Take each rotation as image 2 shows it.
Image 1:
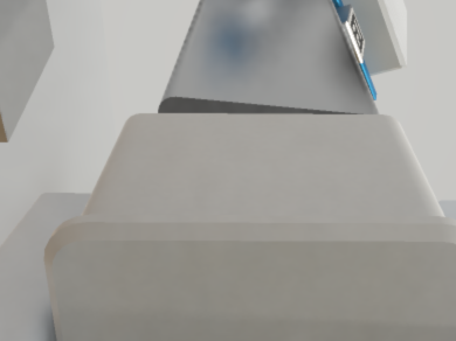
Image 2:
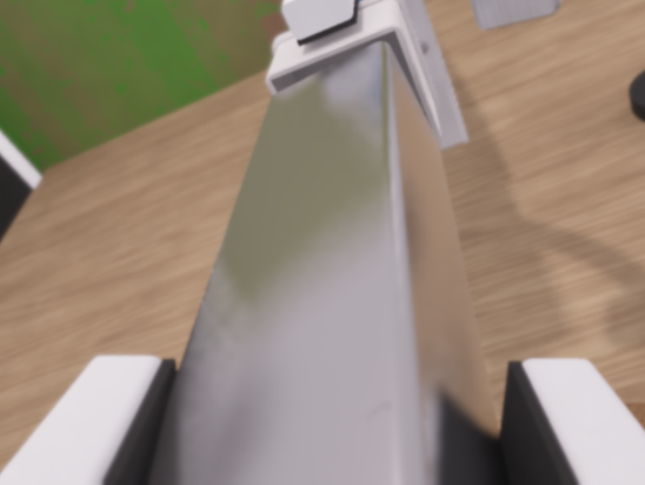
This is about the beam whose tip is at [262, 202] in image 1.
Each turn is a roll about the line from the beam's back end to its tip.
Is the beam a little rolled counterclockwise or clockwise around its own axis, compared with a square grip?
counterclockwise
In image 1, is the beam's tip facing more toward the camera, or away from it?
toward
